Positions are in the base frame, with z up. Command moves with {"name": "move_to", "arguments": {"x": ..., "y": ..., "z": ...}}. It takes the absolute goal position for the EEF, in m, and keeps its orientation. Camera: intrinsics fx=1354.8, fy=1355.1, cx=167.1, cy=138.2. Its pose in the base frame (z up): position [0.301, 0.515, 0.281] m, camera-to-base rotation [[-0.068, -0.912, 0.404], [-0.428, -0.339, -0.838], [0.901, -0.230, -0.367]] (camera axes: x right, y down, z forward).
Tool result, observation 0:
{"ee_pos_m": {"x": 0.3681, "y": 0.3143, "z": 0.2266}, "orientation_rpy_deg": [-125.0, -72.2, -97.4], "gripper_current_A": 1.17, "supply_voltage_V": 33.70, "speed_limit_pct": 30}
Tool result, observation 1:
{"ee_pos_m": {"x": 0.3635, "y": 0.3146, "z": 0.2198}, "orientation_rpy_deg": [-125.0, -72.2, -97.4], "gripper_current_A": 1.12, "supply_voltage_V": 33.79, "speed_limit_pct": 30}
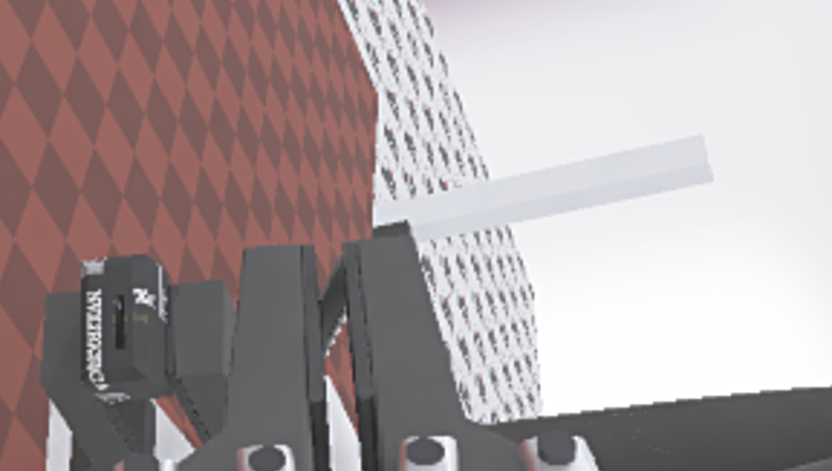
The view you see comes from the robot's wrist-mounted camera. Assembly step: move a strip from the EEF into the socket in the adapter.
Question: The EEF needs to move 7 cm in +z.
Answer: {"name": "move_to", "arguments": {"x": 0.3635, "y": 0.3146, "z": 0.2898}}
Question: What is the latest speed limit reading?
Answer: 30%
